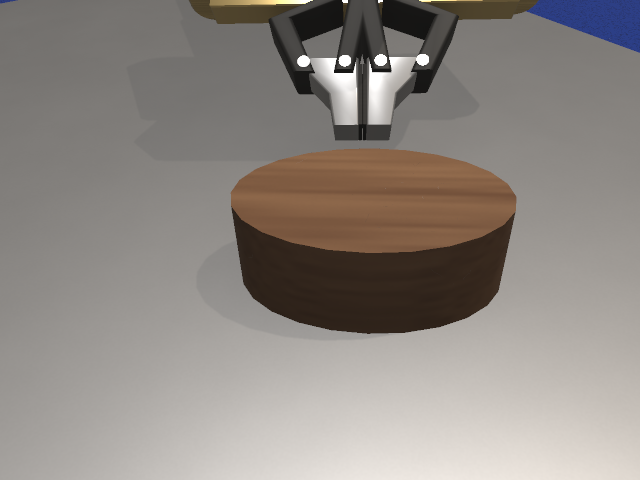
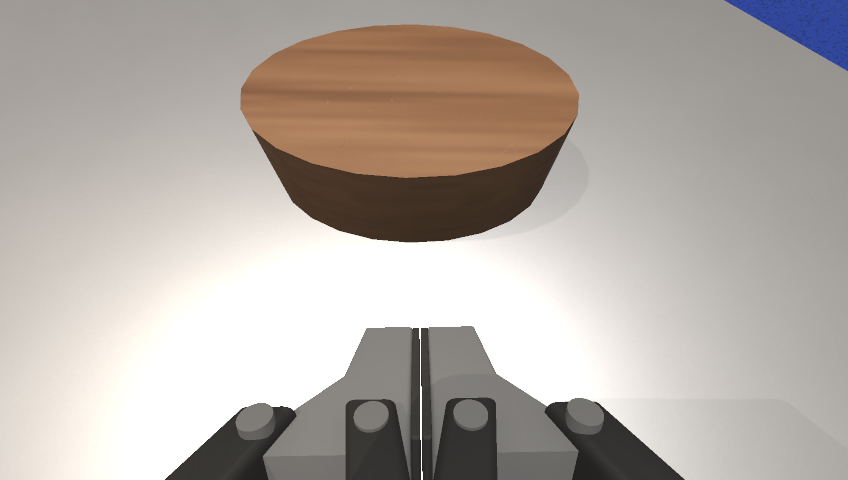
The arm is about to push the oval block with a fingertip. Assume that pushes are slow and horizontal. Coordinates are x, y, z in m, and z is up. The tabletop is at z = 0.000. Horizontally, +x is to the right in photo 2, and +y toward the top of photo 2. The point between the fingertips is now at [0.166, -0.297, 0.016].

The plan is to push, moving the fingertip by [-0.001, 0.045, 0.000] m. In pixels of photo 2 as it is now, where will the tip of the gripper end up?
[416, 173]

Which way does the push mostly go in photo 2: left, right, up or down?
up

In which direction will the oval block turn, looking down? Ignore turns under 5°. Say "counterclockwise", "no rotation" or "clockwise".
no rotation
